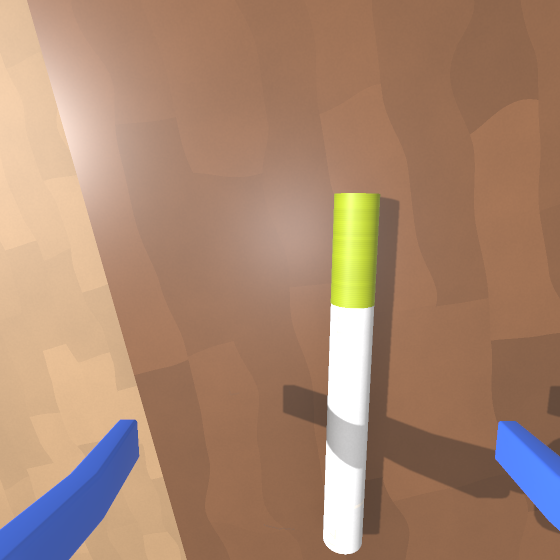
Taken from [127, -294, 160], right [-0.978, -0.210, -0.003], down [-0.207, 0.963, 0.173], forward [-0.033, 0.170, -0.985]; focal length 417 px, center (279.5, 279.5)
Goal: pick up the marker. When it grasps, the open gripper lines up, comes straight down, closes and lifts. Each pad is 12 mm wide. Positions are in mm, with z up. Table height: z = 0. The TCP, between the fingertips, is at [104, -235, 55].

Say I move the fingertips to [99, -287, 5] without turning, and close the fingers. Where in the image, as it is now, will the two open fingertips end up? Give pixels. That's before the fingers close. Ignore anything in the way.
[219, 240] and [483, 241]

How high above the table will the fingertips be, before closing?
5 mm

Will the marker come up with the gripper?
Yes

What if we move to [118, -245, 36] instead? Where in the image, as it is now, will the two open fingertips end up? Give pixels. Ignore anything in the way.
[117, 367] and [430, 368]

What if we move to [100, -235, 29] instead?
[175, 398] and [467, 400]
